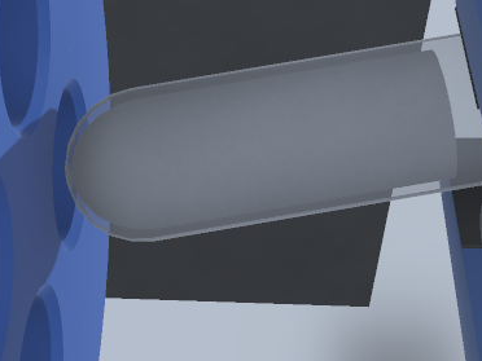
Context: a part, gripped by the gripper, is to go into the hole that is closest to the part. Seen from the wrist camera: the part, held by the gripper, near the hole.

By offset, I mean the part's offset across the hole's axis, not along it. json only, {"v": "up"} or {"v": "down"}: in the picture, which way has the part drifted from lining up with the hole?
{"v": "down"}
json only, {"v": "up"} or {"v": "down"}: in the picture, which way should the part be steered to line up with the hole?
{"v": "up"}
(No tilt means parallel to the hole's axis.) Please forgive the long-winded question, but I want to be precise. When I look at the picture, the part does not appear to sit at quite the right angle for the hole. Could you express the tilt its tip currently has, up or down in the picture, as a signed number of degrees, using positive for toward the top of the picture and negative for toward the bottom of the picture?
-10°
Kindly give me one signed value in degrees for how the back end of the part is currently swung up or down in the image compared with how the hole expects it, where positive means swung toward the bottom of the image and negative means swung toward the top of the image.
-10°
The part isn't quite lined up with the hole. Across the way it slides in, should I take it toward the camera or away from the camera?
away
